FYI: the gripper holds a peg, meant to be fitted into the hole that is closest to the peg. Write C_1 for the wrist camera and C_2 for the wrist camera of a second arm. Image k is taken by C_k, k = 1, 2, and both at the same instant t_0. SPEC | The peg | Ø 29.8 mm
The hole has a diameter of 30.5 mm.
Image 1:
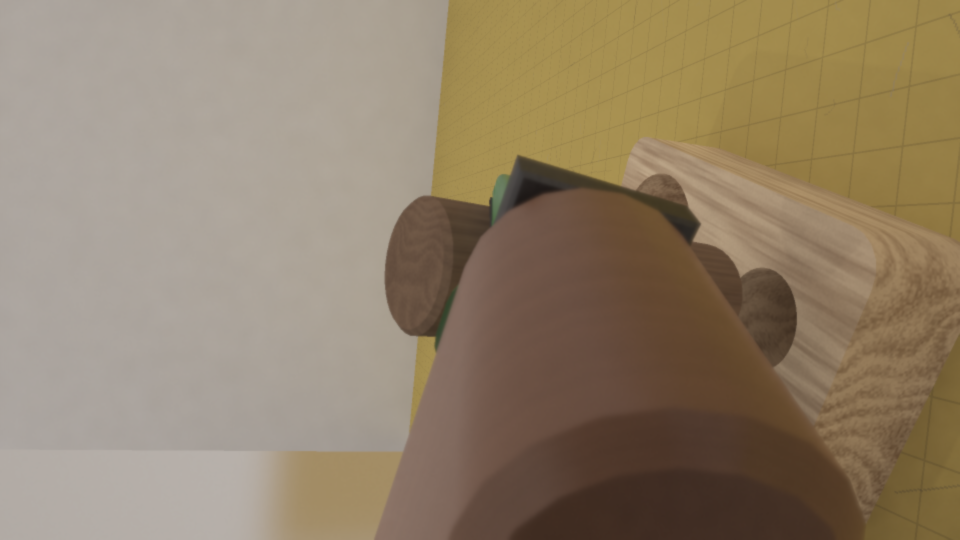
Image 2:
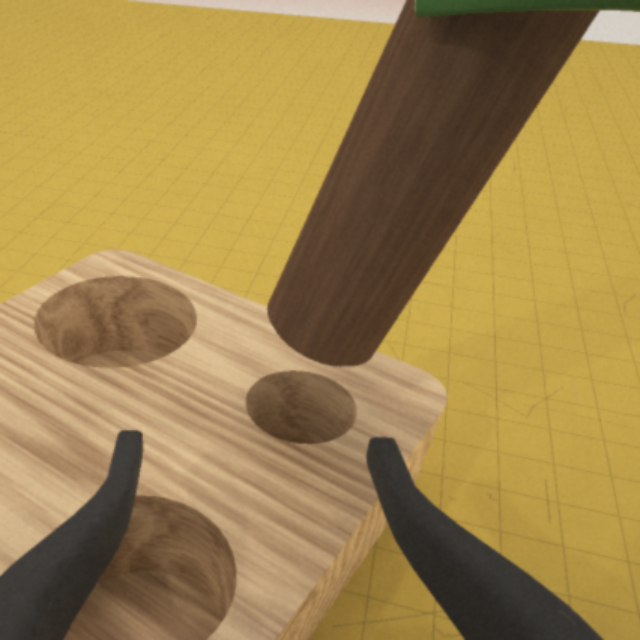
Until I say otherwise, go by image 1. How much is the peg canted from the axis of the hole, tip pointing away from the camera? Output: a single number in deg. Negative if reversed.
+16.0

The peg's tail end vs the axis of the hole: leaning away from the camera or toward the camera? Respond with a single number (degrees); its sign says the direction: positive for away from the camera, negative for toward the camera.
-16.0

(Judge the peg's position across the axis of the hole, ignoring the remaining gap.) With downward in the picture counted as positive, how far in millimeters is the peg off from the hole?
-5.2 mm

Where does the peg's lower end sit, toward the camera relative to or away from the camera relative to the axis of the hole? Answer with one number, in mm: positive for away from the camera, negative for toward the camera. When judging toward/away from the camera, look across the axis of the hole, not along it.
-1.3

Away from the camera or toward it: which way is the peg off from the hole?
toward

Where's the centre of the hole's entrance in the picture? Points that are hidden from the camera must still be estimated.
(758, 319)

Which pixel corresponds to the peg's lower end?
(699, 296)

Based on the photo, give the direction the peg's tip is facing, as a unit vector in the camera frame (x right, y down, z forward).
[0.84, 0.09, 0.53]

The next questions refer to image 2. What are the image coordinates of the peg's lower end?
(319, 329)

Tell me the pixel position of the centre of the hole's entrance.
(300, 405)

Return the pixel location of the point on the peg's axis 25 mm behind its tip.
(366, 245)

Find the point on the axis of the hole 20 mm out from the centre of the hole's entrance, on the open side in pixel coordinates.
(311, 345)

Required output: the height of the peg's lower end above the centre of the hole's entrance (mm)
21.3

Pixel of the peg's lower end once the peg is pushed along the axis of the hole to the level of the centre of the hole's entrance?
(308, 393)

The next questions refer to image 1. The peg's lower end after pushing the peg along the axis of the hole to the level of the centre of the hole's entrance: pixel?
(762, 301)
